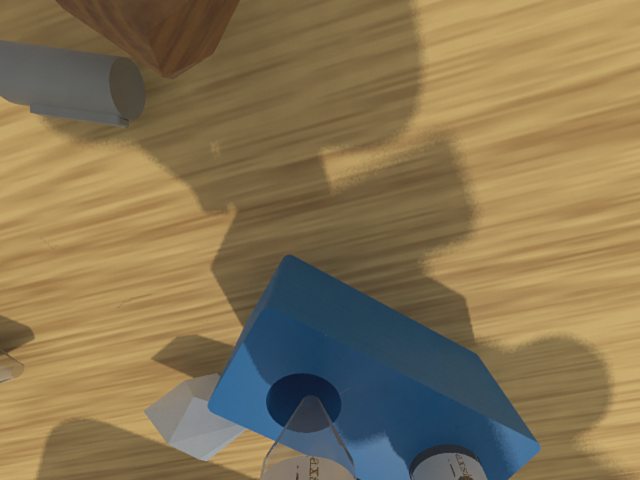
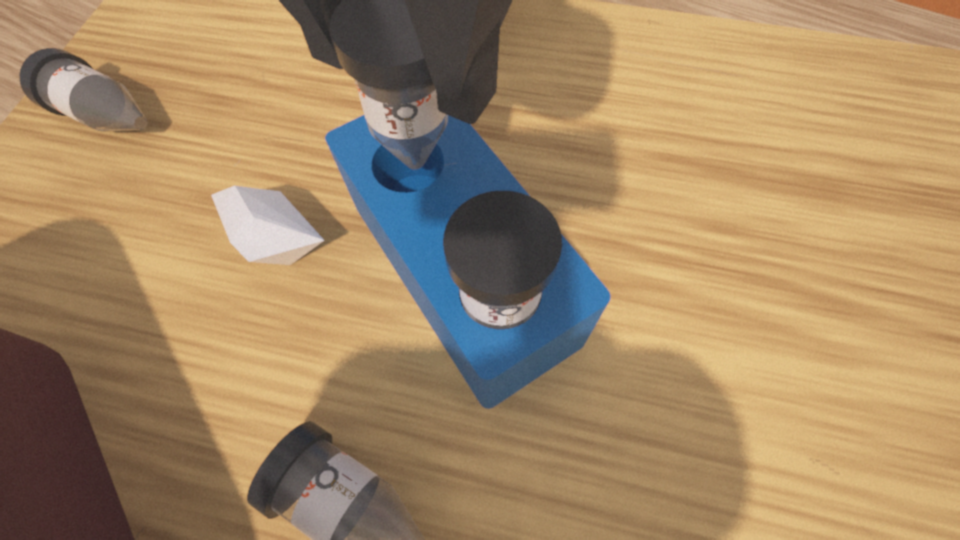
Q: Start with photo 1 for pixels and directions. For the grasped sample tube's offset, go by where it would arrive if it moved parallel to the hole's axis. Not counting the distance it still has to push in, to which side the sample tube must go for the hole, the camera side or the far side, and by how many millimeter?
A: To the far side, 1 mm.
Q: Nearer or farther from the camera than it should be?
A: nearer
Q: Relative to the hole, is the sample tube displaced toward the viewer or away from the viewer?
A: Toward the viewer
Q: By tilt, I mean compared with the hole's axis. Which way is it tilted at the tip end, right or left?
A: left
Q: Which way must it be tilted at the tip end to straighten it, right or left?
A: right
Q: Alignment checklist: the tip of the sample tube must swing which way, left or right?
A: right
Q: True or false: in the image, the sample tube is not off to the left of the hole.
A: True
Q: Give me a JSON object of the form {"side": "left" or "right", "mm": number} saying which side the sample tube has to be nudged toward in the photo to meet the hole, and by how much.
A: {"side": "left", "mm": 2}
